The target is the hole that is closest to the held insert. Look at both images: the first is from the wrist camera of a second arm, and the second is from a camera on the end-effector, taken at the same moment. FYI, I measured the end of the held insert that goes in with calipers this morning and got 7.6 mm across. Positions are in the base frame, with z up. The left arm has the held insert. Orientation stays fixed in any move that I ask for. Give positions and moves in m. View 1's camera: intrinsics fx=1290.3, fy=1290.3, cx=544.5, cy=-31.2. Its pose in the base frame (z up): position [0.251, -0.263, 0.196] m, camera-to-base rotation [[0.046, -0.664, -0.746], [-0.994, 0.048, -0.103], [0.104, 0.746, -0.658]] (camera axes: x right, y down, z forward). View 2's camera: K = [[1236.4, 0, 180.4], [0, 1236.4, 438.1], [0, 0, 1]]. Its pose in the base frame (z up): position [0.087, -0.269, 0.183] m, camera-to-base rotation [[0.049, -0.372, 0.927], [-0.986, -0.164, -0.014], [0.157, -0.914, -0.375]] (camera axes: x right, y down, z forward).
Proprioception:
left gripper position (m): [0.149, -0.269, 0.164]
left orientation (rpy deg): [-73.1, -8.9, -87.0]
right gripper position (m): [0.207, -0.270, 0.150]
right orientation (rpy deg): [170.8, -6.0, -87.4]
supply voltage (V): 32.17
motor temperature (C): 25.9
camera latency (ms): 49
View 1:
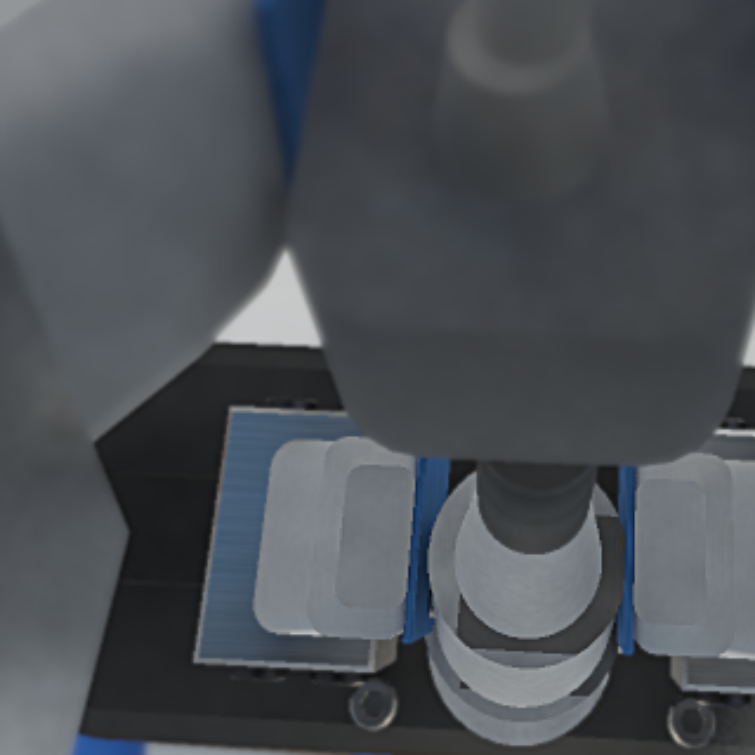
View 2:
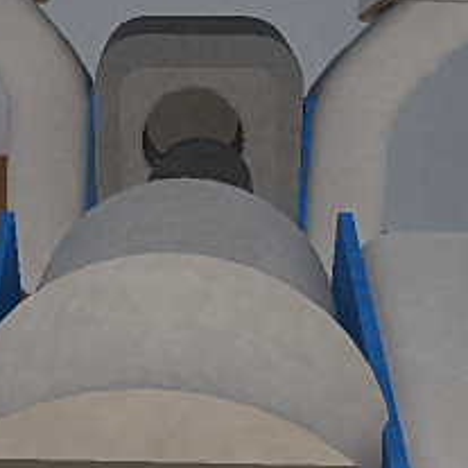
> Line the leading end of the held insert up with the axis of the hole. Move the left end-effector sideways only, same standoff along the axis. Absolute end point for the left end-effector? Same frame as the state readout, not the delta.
[0.149, -0.269, 0.164]
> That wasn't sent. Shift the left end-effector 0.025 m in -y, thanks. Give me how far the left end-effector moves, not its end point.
[0.000, -0.025, 0.000]
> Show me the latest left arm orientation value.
[-73.1, -8.9, -87.0]
